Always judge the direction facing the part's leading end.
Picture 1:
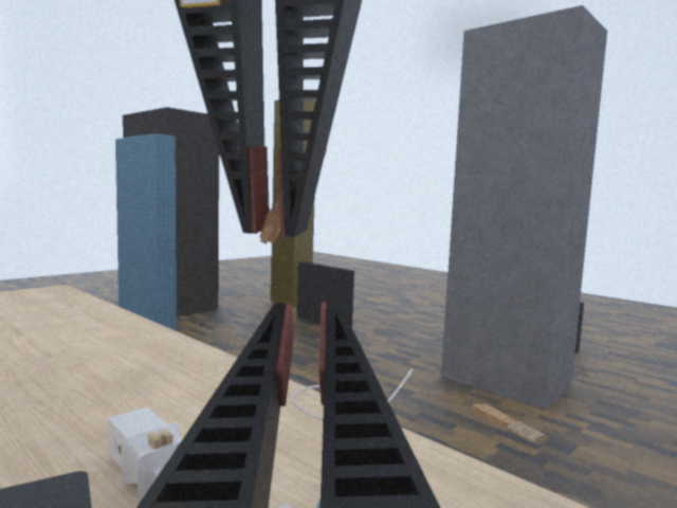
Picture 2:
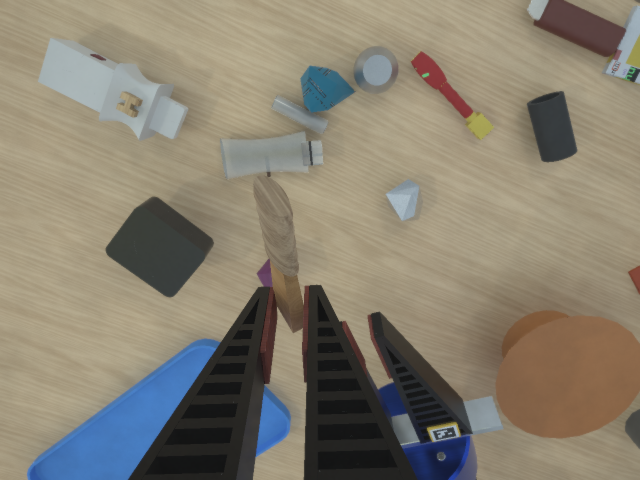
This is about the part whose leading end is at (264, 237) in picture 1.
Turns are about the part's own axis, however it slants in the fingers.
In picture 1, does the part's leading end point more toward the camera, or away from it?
Toward
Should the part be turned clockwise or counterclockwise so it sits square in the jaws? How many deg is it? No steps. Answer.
29° counterclockwise
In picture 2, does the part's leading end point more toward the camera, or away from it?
Away
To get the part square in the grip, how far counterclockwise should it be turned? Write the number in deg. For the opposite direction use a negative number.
29
